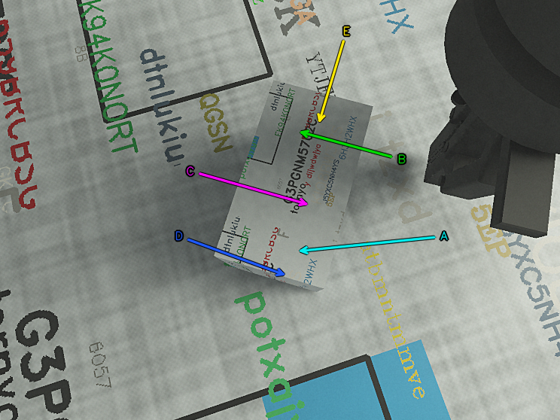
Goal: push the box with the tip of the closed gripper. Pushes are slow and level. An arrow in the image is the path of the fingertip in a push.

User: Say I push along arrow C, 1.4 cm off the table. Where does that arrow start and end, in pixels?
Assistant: From (199, 173) to (305, 203)

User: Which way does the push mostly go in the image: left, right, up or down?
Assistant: right

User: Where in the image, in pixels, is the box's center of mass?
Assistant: (296, 194)

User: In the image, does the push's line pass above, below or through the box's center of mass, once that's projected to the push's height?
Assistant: Through it

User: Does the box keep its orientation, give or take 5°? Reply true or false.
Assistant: true
